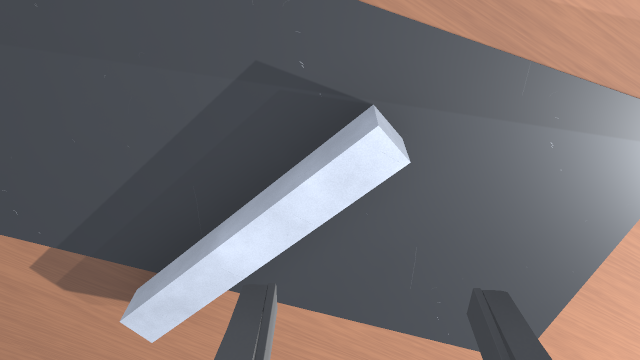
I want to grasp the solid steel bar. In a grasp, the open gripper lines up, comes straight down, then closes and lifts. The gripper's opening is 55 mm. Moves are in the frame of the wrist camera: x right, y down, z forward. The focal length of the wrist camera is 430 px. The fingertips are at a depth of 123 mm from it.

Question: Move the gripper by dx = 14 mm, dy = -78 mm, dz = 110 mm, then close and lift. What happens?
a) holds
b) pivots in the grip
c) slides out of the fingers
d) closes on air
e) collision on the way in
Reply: d

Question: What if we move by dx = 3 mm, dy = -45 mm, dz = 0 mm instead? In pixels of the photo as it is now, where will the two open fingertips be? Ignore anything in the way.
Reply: (287, 138) and (479, 142)

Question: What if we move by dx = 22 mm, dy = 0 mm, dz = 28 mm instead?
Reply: (347, 274) and (504, 278)
